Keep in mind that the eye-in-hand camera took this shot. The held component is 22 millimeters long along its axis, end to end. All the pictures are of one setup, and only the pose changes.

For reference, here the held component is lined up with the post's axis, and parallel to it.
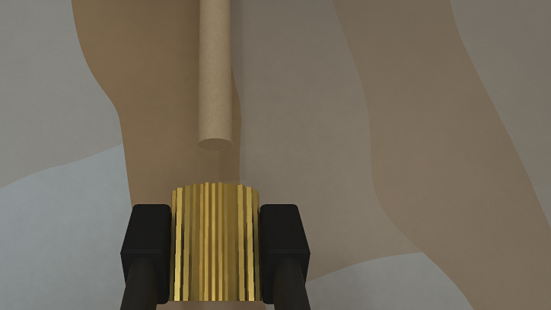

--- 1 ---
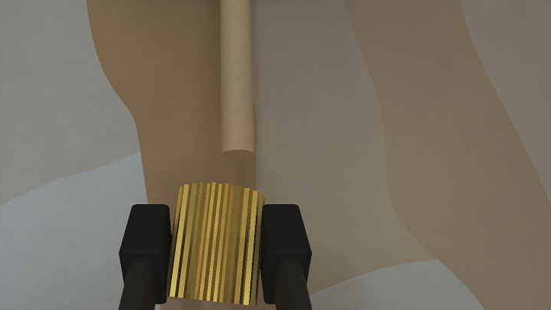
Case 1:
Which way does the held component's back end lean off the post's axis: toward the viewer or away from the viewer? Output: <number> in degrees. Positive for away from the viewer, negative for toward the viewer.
0

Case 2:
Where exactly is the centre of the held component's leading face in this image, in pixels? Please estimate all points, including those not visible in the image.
[221, 194]

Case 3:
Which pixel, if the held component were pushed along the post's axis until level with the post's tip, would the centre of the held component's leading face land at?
[221, 152]

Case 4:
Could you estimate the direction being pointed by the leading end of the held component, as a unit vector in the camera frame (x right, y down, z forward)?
[0.11, -0.96, 0.28]

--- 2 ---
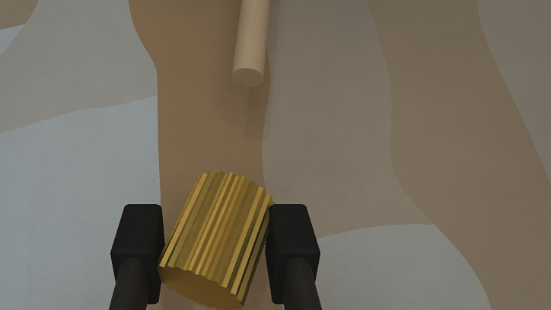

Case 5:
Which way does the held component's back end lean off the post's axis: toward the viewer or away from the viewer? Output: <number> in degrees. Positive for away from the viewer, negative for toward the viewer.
-11

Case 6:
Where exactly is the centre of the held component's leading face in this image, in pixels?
[235, 197]

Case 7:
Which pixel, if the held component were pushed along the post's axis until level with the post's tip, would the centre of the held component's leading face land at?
[247, 83]

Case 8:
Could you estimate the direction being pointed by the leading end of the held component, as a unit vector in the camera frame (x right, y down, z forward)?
[0.36, -0.78, 0.51]

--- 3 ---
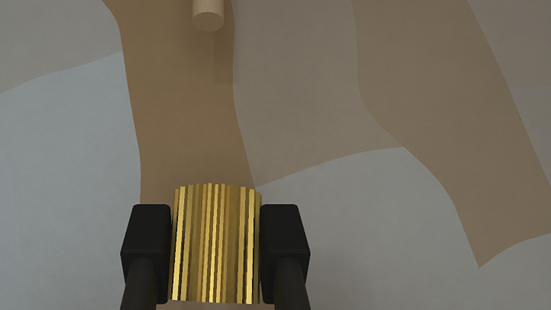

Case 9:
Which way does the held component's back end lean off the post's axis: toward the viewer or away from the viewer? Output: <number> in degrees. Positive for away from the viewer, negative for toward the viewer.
0

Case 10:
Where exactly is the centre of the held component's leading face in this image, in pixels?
[218, 194]

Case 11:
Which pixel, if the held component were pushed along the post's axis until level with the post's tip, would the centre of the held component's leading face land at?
[217, 22]

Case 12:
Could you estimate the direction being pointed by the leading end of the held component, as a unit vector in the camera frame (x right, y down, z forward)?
[0.05, -0.96, 0.26]

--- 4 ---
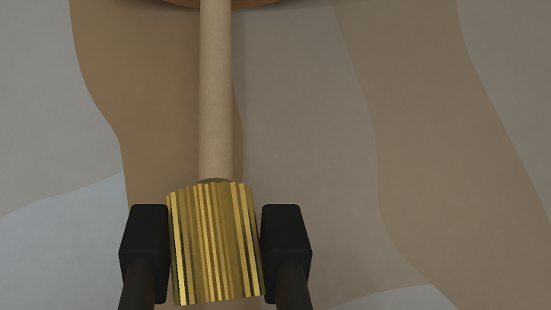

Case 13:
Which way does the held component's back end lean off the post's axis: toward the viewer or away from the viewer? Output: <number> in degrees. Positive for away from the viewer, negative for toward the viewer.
0

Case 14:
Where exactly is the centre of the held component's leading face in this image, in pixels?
[208, 194]

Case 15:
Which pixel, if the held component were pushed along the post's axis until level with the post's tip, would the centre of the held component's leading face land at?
[208, 183]

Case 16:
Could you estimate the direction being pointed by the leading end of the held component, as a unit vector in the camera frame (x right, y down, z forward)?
[-0.12, -0.95, 0.28]

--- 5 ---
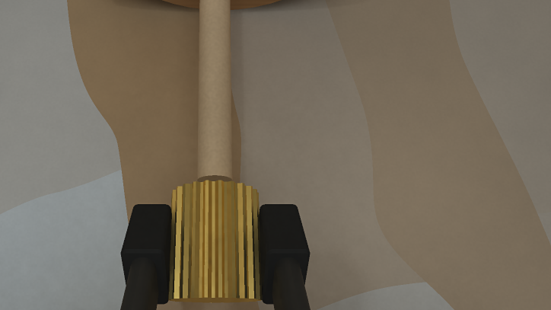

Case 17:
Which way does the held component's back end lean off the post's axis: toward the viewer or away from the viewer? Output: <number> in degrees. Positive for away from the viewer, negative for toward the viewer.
-3

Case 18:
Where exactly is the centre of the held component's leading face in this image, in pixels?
[215, 194]

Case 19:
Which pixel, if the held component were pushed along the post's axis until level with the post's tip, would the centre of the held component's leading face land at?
[215, 180]

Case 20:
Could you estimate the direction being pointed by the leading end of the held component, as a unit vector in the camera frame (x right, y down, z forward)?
[0.00, -0.94, 0.33]

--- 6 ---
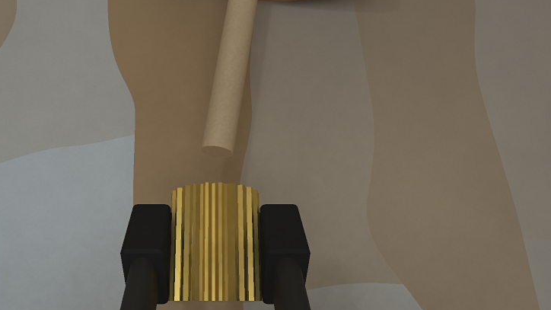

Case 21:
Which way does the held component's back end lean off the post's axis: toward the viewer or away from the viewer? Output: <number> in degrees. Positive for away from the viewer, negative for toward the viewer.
-1

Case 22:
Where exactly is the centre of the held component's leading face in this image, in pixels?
[215, 194]

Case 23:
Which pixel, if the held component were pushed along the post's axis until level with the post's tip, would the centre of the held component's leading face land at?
[223, 145]

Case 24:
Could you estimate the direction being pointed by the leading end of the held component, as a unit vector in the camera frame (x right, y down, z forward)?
[0.00, -0.96, 0.29]

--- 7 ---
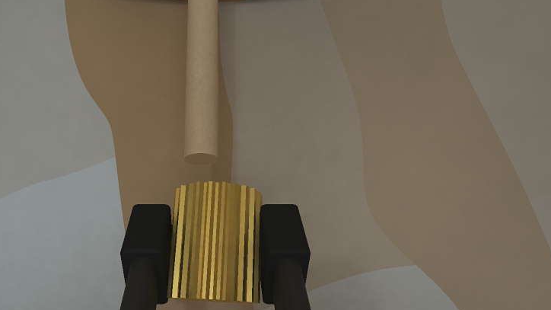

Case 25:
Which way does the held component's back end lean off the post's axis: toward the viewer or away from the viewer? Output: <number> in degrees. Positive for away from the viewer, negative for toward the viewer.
0

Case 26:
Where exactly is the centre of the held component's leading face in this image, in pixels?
[218, 194]

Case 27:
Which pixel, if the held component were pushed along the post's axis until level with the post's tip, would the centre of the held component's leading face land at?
[218, 158]

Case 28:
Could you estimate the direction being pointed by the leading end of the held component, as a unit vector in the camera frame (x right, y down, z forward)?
[0.05, -0.95, 0.31]
